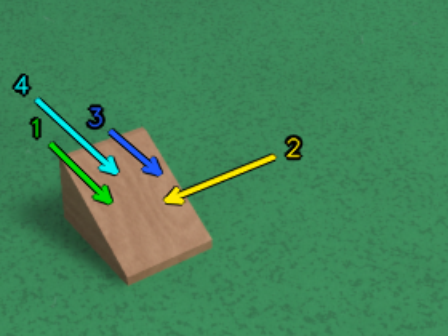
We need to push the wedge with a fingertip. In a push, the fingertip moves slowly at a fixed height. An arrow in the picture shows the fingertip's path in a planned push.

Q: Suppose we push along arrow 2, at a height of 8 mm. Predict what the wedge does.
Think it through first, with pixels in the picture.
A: The push goes from (273, 157) to (167, 200).
In the picture, it goes mostly left.
The center of mass is at (127, 203).
The push's line passes below the center of mass.
Pushing left, below the center of mass, turns it clockwise.
Answer: It slides, and turns clockwise by about 15° (seen from above).
